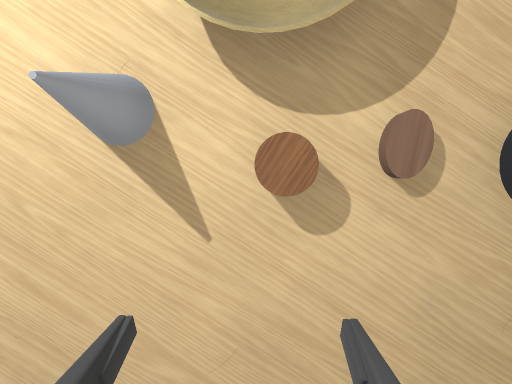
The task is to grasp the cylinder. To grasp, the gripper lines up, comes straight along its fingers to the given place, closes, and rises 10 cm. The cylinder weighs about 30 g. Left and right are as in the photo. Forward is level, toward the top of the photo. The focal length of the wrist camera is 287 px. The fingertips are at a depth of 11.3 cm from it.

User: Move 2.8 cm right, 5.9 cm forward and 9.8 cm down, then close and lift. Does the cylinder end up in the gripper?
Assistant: No

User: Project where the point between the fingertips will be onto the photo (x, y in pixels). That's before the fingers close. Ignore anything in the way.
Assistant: (288, 172)

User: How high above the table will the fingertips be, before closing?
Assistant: 3.1 cm

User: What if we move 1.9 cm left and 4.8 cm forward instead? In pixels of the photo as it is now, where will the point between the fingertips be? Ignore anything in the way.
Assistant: (185, 204)

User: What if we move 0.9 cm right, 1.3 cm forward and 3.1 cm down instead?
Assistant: (261, 266)
